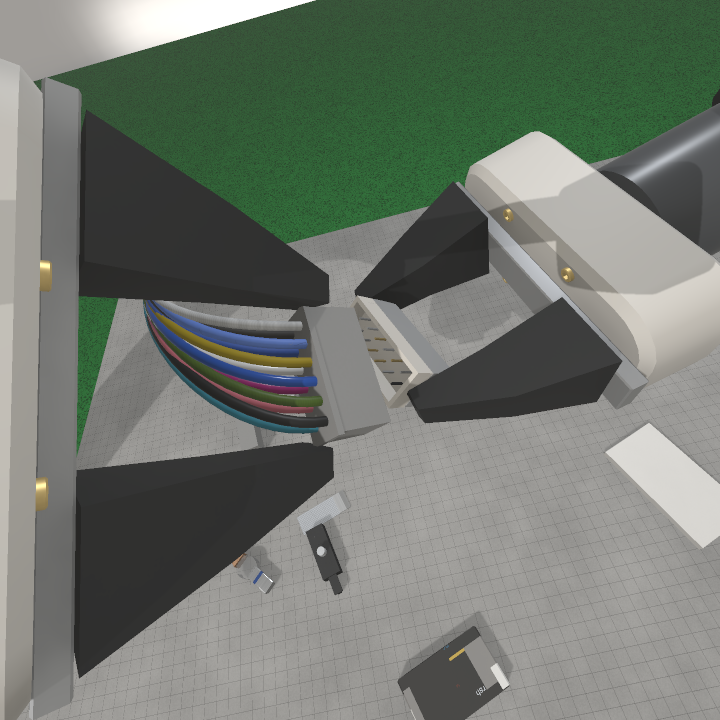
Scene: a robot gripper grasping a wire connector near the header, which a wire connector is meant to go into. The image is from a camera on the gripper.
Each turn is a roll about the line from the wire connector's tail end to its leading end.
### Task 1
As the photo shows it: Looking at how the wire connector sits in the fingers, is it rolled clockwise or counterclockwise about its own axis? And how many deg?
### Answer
Counterclockwise, 21.2 degrees
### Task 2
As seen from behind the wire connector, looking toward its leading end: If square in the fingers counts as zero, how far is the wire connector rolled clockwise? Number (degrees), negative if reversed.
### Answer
-21.2
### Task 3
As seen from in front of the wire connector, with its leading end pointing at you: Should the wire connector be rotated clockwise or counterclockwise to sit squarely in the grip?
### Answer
Counterclockwise
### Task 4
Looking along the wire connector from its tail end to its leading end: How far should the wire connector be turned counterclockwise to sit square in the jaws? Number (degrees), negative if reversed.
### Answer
-21.2
